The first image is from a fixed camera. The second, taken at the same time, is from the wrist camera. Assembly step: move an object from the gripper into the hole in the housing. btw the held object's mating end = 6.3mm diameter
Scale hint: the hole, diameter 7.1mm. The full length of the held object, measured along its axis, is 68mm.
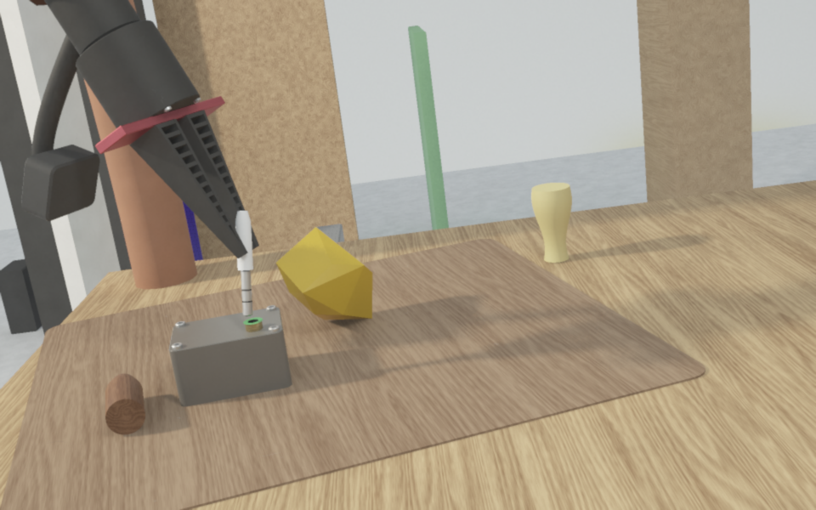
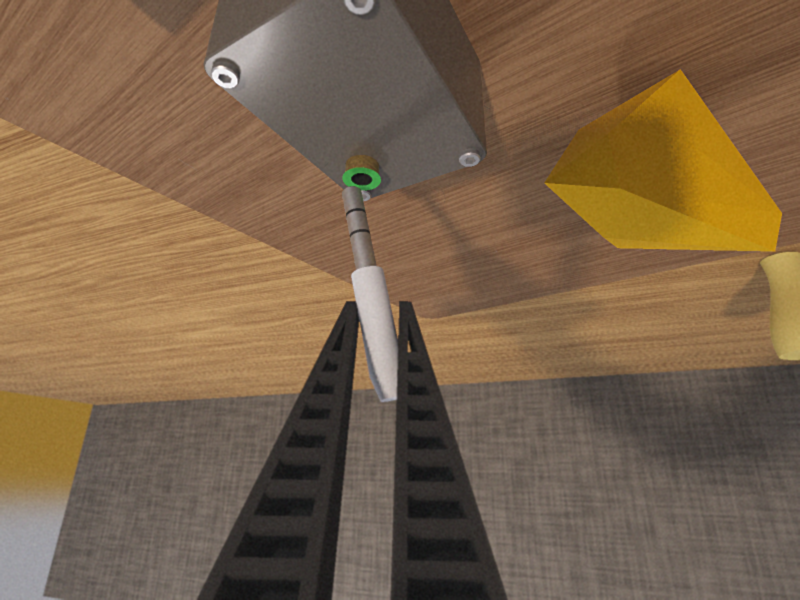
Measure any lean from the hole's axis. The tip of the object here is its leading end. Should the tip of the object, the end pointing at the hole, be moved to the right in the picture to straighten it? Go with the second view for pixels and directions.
Yes

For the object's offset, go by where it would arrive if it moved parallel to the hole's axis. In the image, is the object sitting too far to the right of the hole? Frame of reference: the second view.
No
